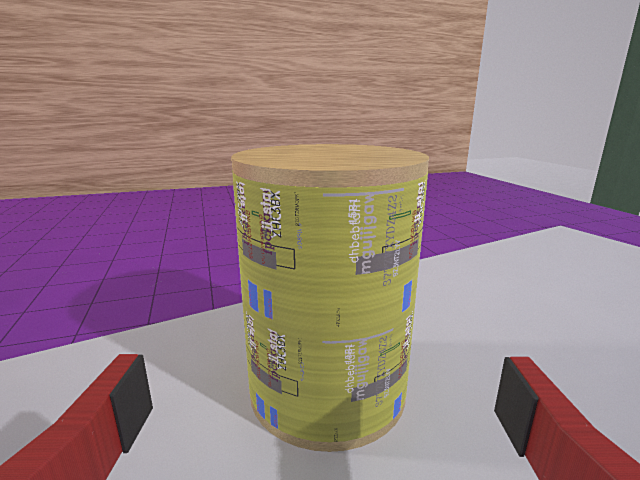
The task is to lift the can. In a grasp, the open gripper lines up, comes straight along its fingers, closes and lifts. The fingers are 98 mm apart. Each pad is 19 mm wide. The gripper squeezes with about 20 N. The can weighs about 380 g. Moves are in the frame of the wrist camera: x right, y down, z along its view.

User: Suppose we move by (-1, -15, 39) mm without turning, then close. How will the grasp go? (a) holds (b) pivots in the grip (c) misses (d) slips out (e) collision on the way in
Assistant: d
